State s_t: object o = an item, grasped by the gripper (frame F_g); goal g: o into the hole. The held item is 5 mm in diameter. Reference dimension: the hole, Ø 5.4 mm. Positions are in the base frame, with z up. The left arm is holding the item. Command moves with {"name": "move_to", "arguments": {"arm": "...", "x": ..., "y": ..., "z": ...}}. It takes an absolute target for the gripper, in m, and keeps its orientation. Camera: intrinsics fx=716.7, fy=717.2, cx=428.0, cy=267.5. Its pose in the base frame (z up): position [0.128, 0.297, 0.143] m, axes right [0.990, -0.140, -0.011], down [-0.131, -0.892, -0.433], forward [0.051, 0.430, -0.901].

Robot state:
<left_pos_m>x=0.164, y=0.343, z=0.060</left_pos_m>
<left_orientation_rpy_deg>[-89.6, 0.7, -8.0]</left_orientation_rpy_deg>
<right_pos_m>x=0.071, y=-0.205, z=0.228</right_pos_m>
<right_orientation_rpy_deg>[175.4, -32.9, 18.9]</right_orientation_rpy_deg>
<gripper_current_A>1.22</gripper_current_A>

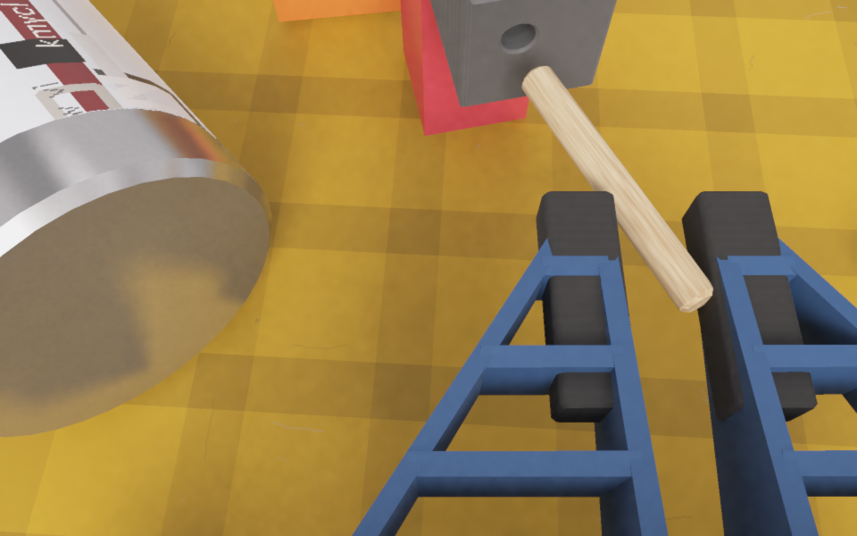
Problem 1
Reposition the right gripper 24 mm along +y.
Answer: {"name": "move_to", "arguments": {"arm": "right", "x": 0.071, "y": -0.181, "z": 0.228}}
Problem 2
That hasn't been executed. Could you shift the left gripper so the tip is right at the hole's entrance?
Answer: {"name": "move_to", "arguments": {"arm": "left", "x": 0.163, "y": 0.350, "z": 0.061}}
